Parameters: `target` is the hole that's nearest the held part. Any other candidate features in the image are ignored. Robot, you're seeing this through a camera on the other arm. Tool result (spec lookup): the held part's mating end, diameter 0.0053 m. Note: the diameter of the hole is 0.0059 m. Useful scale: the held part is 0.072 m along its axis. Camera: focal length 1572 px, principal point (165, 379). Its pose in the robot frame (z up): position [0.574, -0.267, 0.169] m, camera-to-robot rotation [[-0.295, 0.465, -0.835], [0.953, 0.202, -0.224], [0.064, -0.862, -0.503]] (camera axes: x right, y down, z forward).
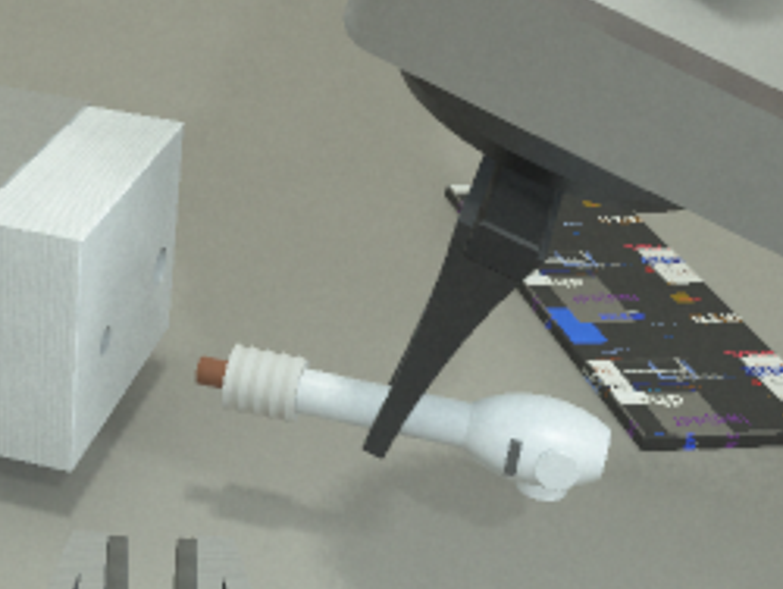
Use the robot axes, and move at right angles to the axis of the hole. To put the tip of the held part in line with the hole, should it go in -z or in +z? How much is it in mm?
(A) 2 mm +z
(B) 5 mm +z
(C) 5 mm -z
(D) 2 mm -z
A

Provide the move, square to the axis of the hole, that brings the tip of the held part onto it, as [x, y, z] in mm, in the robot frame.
[-0.3, 0.0, 1.7]

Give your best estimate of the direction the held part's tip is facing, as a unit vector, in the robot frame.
[0.00, -1.00, 0.00]

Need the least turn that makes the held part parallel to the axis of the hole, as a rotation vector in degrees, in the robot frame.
[0, 0, 0]

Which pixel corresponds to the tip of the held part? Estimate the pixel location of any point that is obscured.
(199, 369)

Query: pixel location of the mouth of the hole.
(105, 341)

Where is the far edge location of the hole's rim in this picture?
(109, 342)

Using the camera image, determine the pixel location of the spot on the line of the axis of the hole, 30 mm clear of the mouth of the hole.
(263, 374)

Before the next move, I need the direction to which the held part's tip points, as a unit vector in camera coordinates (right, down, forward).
[-0.95, -0.20, 0.22]

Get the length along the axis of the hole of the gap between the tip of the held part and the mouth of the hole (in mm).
18

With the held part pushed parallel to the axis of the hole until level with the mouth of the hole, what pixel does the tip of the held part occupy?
(104, 349)
